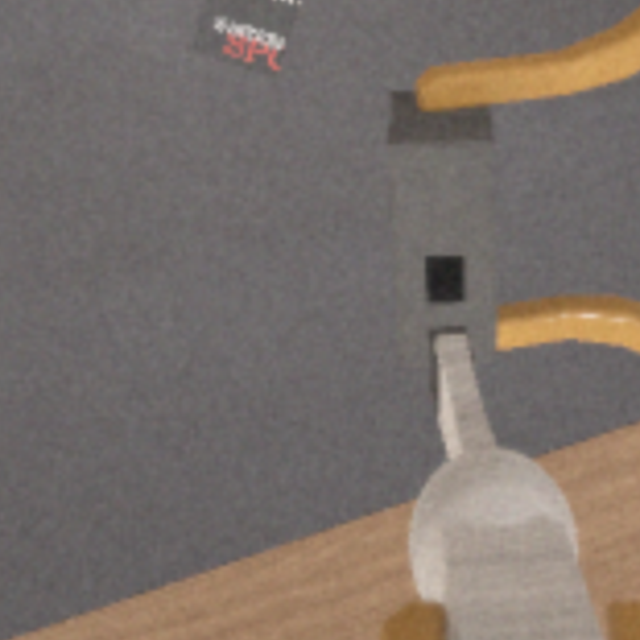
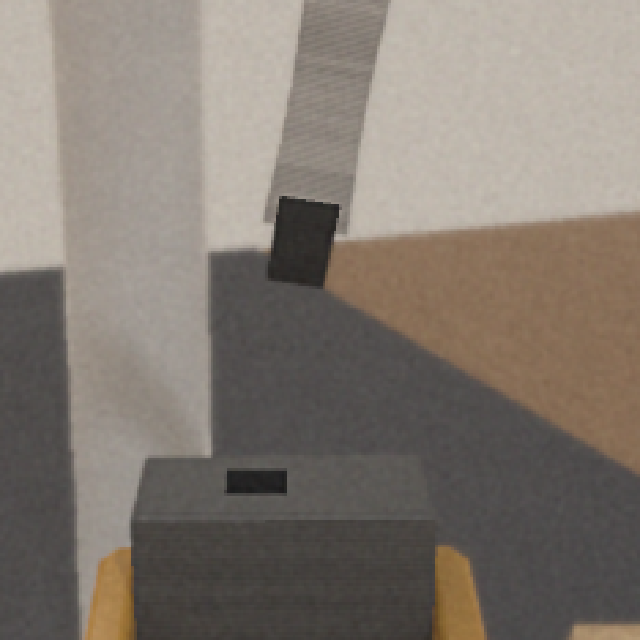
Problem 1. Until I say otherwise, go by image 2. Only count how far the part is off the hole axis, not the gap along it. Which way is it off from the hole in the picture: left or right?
Right
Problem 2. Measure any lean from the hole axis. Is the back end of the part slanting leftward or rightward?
It slants rightward.
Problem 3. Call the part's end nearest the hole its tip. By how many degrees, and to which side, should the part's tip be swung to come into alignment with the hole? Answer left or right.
10 degrees, right
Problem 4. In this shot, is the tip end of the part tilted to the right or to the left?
It's tilted to the left.
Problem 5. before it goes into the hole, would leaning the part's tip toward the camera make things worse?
no
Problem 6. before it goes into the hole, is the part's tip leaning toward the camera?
no
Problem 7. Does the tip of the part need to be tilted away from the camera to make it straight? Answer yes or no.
no
